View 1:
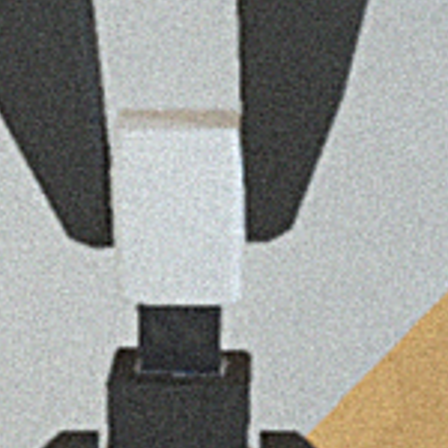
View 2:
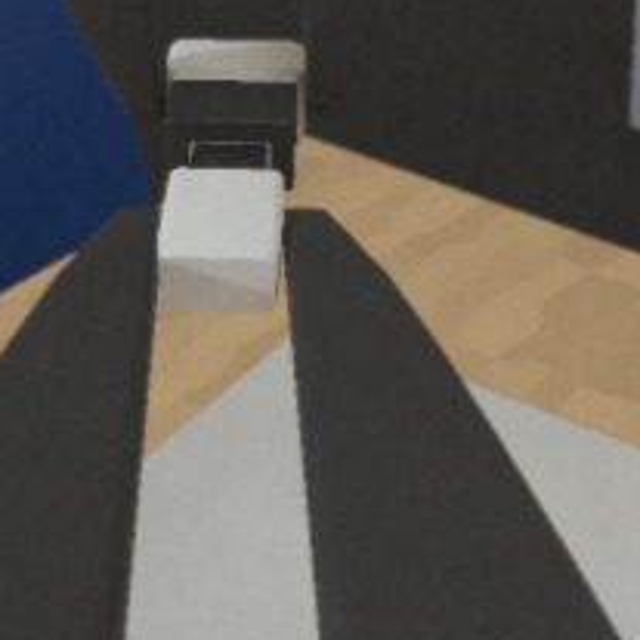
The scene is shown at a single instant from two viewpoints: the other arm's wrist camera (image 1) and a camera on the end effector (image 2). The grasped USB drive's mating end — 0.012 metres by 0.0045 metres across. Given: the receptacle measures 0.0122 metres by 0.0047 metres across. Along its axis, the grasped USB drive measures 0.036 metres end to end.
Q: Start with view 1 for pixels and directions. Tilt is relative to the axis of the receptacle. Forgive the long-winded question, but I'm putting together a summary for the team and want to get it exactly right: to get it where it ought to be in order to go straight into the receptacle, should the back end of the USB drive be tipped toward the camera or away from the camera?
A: Away
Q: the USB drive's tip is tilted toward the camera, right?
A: no
